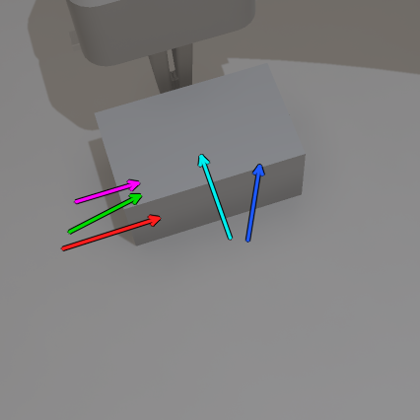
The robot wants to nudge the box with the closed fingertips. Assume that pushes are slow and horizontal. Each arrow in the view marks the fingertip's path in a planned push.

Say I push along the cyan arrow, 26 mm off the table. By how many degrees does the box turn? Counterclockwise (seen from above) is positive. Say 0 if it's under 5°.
0

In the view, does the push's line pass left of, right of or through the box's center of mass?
Through it

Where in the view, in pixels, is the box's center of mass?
(201, 155)

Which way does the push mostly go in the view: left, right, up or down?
up

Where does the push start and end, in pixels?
From (230, 238) to (201, 156)
